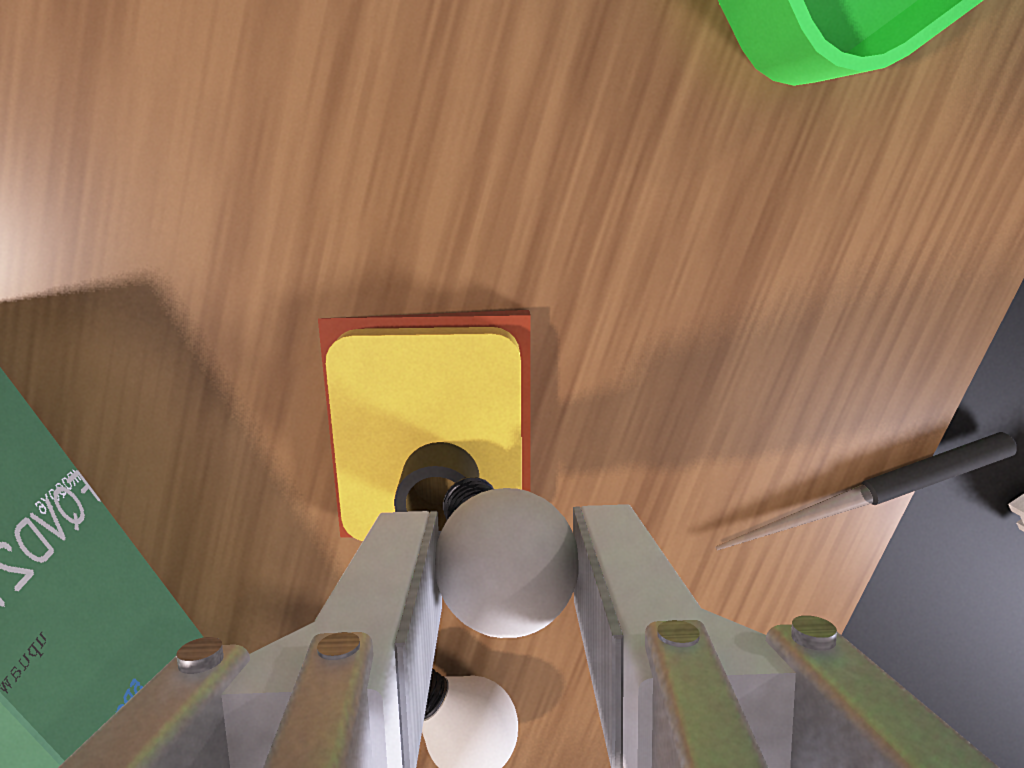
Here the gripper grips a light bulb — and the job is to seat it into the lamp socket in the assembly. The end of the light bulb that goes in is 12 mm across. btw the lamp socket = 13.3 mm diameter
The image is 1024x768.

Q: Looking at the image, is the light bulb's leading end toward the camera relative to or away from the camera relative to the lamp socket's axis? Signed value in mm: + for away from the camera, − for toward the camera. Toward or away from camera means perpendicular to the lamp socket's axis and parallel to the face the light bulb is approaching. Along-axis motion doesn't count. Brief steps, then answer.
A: Leading end at [469, 502], lamp socket at [436, 504]
Gap along the axis ≈ 3.2 mm
Pushed straight in, it lands at [469, 495]
Its miss has a component of 13.0 px toward the camera
Scale that way ≈ 4.1 px/mm
Offset = 13.0 / 4.1 = 3.2 mm
Answer: -3.2
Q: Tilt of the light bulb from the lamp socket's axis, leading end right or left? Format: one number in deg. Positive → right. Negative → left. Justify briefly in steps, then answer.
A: Leading end at [469, 502]
30 mm back along its center line: [512, 569]
If it were straight, that would be at [462, 587]
The difference has a component of 46.8 px right
At about 5.86 px/mm, that's 46.8 / 5.86 = 8.0 mm
Its back end leans asin(8.0 / 30) = 15° that way, so its leading end points left
Answer: -15
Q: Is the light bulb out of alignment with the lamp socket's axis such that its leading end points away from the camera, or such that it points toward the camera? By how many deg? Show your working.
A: Leading end at [469, 502]
30 mm back along its center line: [512, 569]
If it were straight, that would be at [462, 587]
The difference has a component of 18.8 px toward the camera
At about 5.06 px/mm, that's 18.8 / 5.06 = 3.7 mm
Its back end leans asin(3.7 / 30) = 7° that way, so its leading end points away from the camera
Answer: 7° away
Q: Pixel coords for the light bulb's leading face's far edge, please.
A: [466, 527]
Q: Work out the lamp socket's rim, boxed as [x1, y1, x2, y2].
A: [405, 477, 466, 530]
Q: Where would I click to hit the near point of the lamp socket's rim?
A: [439, 477]
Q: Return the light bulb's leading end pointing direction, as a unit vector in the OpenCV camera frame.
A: [-0.30, -0.22, 0.93]
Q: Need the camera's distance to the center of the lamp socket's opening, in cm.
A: 14.7 cm
